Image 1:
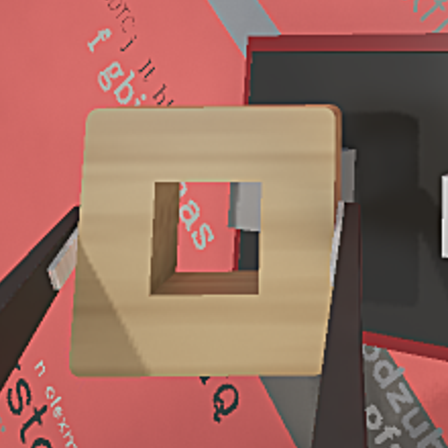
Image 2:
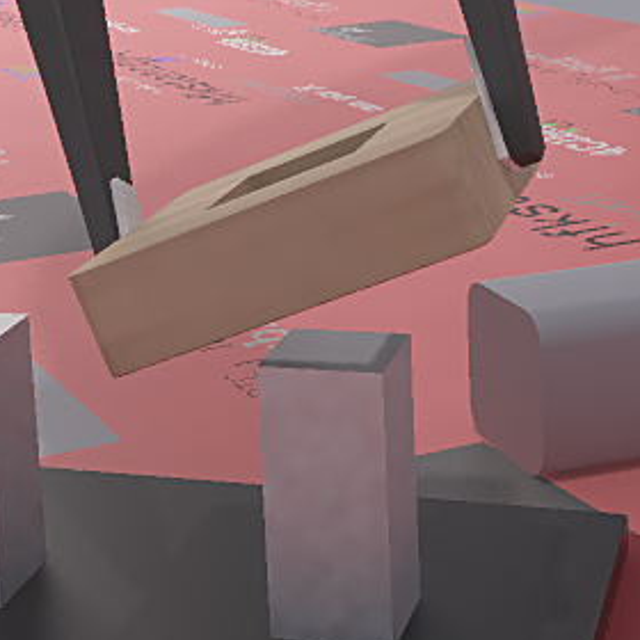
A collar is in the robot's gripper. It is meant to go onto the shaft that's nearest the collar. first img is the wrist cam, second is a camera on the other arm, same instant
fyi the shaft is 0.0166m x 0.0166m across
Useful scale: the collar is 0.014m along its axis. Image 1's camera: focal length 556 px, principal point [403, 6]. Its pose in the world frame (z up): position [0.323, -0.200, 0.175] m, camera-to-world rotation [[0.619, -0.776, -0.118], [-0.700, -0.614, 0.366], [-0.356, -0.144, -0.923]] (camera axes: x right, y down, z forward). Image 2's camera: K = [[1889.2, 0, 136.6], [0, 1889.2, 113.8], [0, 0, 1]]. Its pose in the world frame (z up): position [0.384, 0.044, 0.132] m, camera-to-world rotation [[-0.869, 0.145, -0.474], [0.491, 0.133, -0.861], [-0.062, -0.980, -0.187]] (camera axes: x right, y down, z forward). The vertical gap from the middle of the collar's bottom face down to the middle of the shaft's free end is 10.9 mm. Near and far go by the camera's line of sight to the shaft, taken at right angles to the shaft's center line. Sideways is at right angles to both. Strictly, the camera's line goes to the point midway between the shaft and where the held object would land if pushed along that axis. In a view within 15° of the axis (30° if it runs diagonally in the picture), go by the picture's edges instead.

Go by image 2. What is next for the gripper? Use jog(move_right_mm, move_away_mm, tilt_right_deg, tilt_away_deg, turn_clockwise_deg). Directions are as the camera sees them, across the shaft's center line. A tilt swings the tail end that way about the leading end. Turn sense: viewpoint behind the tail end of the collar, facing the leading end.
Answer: jog(-1.1, -3.5, 21, -6, 1)
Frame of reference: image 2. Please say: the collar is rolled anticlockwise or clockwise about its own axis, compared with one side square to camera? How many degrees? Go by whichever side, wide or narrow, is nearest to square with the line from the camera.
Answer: 18.0 deg clockwise
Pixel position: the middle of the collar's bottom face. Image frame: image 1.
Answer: [226, 220]
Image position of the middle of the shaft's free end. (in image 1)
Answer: [257, 195]
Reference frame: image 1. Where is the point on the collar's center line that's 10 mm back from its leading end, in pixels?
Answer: [212, 232]
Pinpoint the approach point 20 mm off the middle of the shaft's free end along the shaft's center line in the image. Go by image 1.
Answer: [201, 211]
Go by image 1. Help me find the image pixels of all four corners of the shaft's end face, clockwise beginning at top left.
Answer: [231, 159], [287, 163], [284, 235], [227, 227]
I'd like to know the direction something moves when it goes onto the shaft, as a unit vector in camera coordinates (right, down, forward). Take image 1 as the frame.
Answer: [0.36, 0.14, 0.92]
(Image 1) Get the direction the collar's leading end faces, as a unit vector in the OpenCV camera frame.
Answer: [-0.01, 0.14, 0.99]
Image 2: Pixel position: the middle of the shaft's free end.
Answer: [335, 349]
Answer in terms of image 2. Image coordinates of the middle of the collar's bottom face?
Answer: [340, 262]
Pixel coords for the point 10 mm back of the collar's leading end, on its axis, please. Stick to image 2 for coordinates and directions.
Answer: [310, 192]
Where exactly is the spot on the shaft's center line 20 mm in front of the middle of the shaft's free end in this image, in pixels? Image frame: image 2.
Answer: [328, 202]
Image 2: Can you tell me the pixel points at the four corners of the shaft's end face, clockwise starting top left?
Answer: [291, 327], [410, 333], [382, 373], [256, 366]
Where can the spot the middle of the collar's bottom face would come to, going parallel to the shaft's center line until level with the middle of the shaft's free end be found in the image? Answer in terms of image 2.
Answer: [343, 341]
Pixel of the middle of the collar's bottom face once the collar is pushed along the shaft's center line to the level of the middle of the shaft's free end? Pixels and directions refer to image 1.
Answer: [255, 211]
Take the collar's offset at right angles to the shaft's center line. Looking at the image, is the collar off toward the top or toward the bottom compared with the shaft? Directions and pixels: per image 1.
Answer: It's off toward the bottom of the image.
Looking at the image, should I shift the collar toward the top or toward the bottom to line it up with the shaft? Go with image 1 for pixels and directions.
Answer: Shift it toward the top of the image.
